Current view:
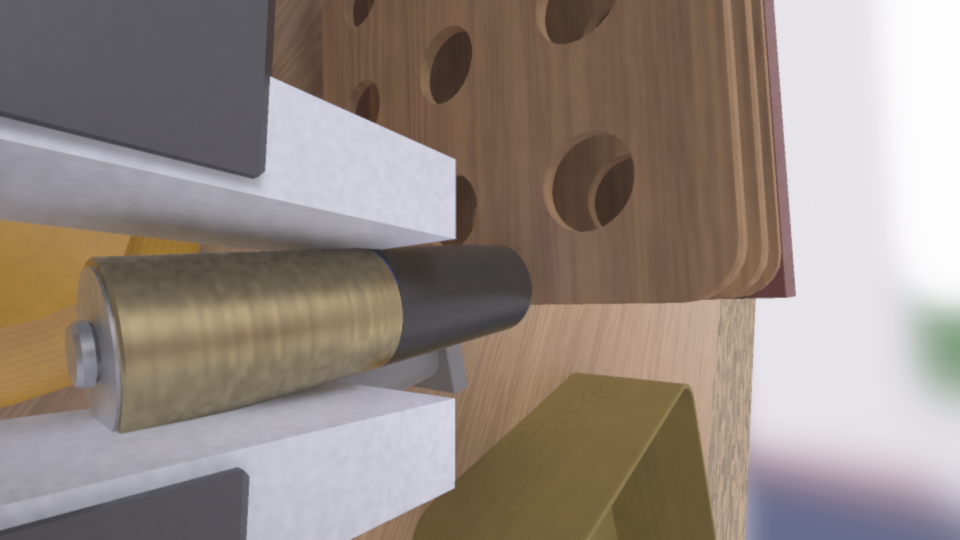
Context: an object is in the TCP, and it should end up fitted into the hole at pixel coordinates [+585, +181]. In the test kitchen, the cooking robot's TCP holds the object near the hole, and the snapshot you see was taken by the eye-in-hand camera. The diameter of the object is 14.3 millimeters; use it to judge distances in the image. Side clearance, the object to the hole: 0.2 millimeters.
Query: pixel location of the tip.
(496, 286)

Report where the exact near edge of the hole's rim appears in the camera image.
(633, 183)

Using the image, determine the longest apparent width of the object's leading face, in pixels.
87

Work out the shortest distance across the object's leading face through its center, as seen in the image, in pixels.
69

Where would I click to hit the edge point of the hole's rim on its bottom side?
(577, 231)

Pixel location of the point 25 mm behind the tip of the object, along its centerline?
(370, 307)

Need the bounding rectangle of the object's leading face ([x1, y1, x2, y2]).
[463, 243, 533, 329]

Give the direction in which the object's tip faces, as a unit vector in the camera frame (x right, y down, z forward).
[0.63, -0.07, 0.77]

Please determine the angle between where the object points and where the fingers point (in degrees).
9

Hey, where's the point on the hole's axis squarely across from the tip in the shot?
(577, 178)

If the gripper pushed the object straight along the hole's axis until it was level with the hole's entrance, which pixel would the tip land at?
(504, 286)

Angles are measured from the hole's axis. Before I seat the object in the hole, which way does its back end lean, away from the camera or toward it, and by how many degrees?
Toward the camera, by 4 degrees.

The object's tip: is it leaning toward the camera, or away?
away

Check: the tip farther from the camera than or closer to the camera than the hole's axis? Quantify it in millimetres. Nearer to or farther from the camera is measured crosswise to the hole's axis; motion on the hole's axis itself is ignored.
11.9 mm farther

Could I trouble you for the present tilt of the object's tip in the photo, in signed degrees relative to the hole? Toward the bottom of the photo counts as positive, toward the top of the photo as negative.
-5°

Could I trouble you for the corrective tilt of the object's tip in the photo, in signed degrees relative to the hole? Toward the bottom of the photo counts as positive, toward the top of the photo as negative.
+5°
